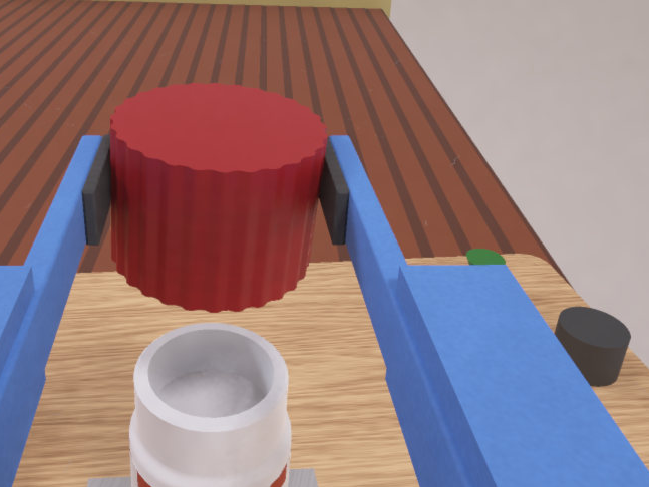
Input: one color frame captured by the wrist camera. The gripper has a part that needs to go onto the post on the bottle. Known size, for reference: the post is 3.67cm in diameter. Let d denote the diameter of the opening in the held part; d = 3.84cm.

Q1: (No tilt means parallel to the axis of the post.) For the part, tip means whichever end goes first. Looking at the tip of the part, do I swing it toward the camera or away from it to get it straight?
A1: Toward

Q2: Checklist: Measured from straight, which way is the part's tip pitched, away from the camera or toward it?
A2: The tip is pitched 2° away from the camera.

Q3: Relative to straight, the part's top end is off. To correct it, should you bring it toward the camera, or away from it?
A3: away

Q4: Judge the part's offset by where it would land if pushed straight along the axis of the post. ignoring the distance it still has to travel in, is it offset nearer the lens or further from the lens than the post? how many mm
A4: further from the lens, 1 mm

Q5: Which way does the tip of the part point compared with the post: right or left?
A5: Left

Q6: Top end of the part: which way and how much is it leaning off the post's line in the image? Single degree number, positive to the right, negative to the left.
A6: 3°

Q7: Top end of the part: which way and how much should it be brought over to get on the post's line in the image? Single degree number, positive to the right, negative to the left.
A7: -3°
